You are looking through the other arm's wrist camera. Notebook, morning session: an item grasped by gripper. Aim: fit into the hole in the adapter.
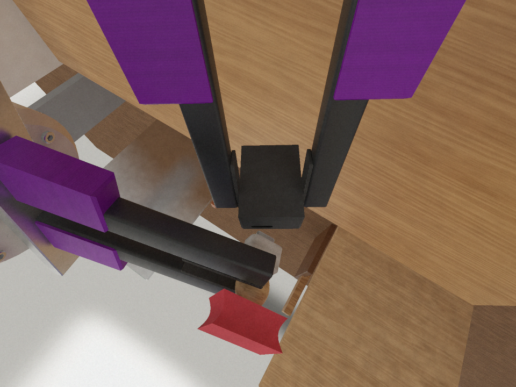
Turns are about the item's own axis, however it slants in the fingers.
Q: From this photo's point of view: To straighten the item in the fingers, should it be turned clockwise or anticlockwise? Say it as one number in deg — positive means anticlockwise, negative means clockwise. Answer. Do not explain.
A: 14
